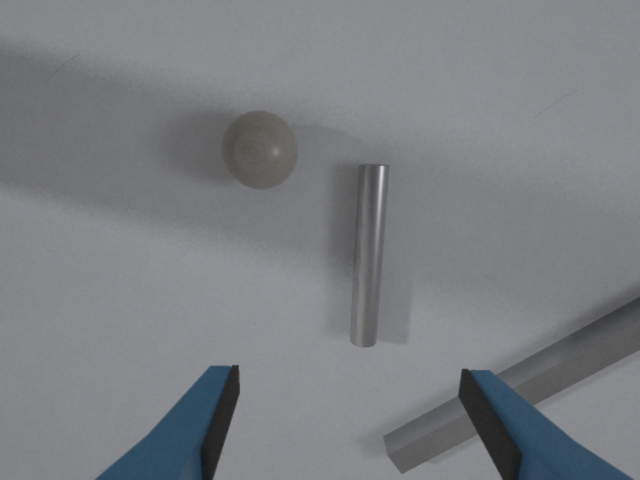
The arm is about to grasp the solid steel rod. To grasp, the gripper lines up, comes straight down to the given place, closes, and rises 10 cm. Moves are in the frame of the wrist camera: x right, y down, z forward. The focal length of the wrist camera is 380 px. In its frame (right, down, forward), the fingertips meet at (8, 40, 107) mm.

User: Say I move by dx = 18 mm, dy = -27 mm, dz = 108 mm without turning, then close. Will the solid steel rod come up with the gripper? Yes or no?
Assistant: No

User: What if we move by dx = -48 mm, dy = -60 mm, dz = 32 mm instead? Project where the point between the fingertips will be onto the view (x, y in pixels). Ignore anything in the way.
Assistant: (211, 184)

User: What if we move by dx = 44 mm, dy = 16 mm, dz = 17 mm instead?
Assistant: (480, 410)

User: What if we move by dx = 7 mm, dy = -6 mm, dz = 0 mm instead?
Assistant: (376, 359)

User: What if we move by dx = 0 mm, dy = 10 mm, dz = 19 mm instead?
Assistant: (345, 387)

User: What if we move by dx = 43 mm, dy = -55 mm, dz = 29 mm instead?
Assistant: (461, 198)

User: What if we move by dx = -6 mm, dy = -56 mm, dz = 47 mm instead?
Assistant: (325, 200)
